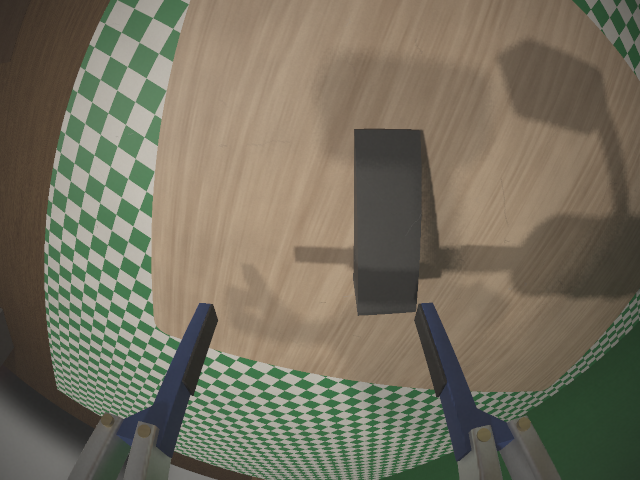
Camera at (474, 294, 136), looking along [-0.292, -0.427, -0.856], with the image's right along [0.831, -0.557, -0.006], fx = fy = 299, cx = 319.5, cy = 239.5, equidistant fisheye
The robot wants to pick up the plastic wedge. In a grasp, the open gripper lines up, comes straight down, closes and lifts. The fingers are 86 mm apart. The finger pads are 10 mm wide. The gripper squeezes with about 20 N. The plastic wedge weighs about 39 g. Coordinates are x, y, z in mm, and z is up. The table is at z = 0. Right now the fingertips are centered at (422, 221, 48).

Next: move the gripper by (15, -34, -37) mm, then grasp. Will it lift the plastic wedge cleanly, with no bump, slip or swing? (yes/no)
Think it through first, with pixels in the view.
Open fingertips: (295, 292) and (443, 289)
Their height above the table: 11 mm
Way in: clear.
The fingers overlap it by 18 mm from their tips.
Width at the pads: 30 mm
Once gripped, the pads press on it head-on.
Weight: about 39 g
Center of mass: (385, 242), 30 mm horizontally from the middle of where it's gripped
The pads can hold that.
Answer: yes

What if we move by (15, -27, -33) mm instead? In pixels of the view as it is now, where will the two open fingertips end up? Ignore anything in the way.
(288, 289) and (443, 286)
